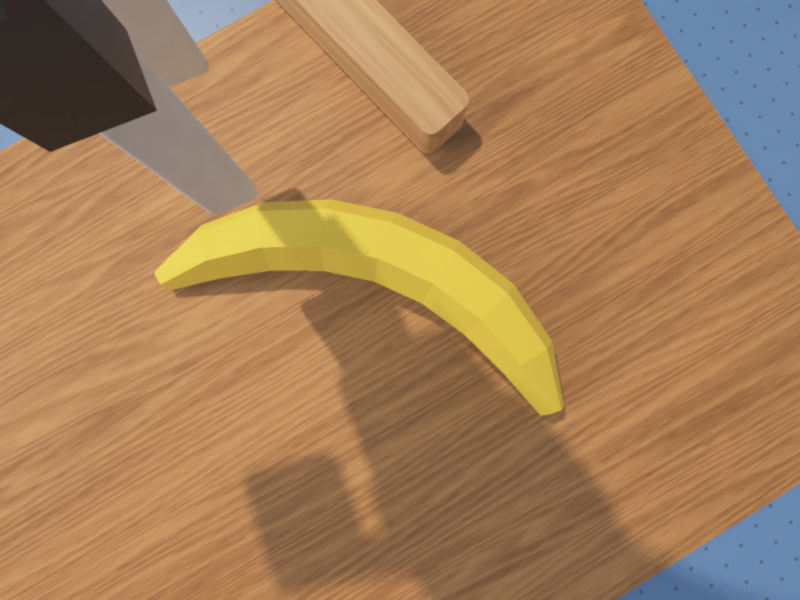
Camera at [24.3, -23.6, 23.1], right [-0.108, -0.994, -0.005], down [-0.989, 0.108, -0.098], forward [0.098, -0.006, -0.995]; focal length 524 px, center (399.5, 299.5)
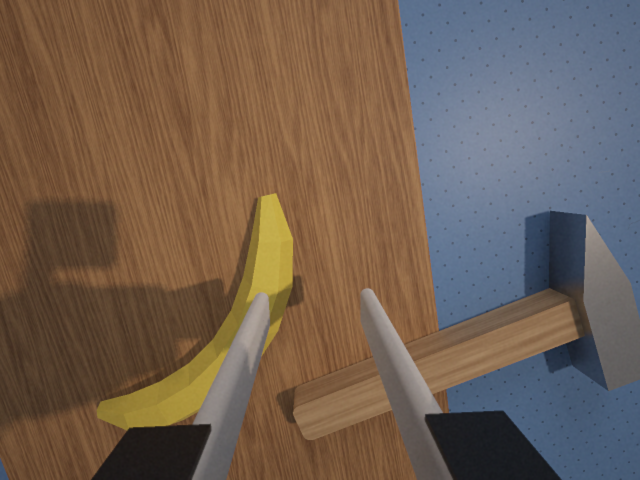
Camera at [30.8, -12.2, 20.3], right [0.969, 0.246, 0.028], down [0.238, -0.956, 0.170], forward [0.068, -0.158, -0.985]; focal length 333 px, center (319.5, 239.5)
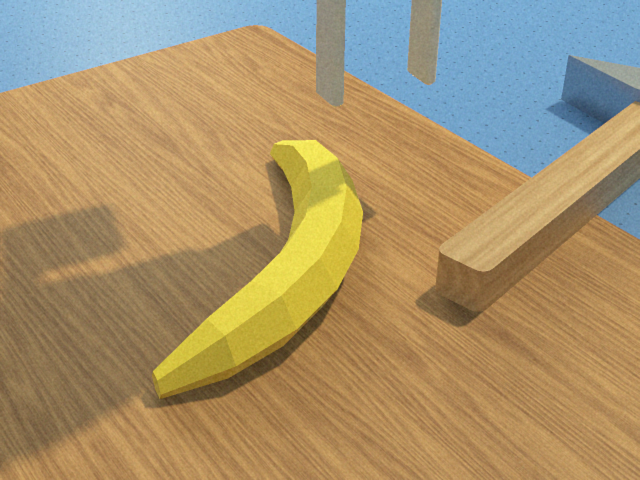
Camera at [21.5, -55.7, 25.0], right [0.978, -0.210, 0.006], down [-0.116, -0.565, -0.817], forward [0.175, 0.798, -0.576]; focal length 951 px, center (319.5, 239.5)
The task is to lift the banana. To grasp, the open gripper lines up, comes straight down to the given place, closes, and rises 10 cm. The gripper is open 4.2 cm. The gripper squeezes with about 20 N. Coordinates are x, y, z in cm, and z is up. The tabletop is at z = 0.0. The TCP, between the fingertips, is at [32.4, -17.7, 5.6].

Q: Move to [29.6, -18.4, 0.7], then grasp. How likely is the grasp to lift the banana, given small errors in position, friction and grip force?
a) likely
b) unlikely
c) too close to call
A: a

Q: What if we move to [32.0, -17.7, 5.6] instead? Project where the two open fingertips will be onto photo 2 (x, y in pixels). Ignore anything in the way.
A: [261, 308] and [351, 304]

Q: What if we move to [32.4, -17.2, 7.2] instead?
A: [267, 313] and [368, 309]

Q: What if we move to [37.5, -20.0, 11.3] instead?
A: [390, 479] and [521, 473]

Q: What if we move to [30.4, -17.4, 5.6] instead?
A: [228, 292] and [320, 289]

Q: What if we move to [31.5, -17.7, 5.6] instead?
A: [250, 306] and [341, 302]

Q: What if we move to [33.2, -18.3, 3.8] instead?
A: [286, 311] and [366, 308]

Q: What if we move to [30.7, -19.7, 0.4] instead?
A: [245, 301] and [313, 298]

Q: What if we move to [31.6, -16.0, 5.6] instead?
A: [261, 271] and [353, 268]
